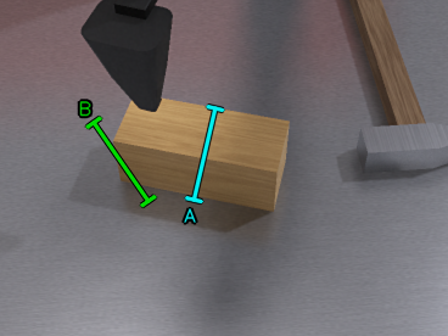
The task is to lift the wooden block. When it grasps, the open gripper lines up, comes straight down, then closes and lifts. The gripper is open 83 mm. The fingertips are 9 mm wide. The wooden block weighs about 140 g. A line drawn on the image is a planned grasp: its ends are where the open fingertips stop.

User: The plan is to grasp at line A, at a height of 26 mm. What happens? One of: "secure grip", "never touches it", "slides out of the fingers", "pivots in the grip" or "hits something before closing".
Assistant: secure grip
